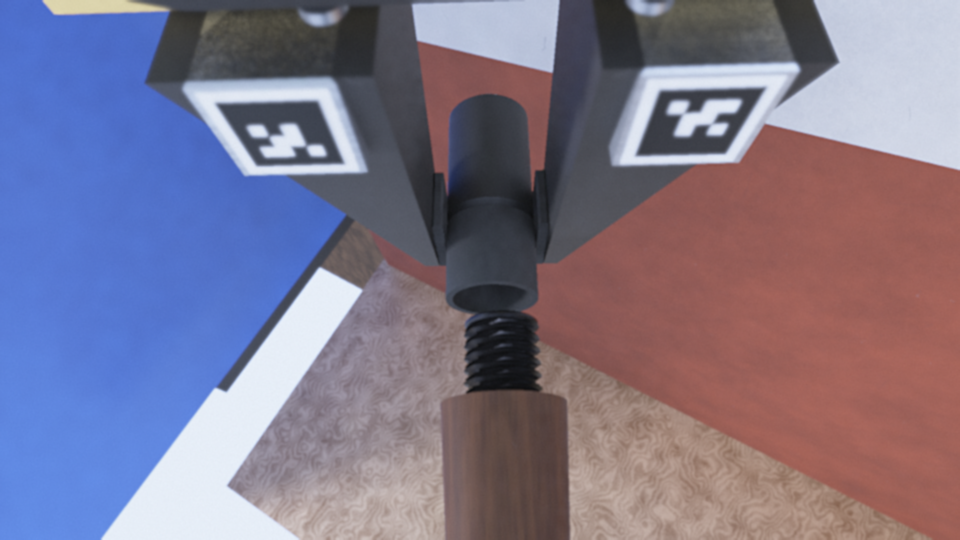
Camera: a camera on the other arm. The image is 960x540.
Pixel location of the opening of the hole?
(492, 299)
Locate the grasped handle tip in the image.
(501, 322)
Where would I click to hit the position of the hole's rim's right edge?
(531, 298)
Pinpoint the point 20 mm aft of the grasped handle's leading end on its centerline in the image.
(504, 419)
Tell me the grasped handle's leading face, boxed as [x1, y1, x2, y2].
[466, 310, 535, 332]
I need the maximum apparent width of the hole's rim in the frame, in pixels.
79
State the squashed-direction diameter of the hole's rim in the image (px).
29
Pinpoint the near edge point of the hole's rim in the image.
(491, 284)
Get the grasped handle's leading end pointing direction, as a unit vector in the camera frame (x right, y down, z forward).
[-0.01, -0.91, 0.42]
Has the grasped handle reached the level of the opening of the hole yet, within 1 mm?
No
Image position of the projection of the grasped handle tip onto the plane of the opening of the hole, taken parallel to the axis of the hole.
(500, 296)
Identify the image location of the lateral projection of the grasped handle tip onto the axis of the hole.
(492, 325)
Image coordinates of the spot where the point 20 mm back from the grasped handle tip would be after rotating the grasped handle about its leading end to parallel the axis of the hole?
(503, 419)
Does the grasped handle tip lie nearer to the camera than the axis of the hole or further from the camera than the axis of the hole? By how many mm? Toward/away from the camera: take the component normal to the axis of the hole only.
2 mm nearer
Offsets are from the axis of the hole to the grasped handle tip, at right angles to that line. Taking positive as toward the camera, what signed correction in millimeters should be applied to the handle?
-2 mm
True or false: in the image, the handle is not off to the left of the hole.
True
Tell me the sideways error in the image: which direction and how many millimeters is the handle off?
Right, 2 mm
